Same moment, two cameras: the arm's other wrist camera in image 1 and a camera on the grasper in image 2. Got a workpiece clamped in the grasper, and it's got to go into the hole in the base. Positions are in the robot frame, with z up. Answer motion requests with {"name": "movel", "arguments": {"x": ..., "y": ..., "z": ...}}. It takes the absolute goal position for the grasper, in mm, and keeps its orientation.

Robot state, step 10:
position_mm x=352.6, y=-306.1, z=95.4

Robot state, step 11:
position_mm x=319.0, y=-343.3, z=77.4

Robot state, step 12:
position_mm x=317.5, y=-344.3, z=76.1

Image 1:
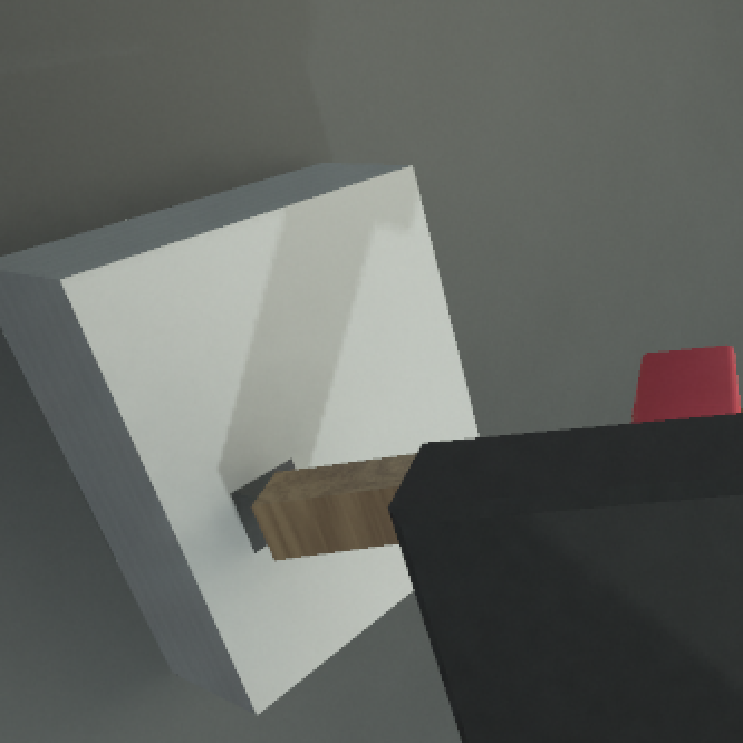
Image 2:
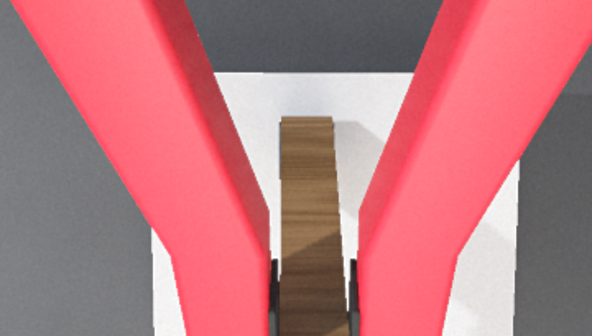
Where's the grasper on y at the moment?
-344.3 mm
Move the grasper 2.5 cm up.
{"name": "movel", "arguments": {"x": 317.5, "y": -344.3, "z": 101.1}}
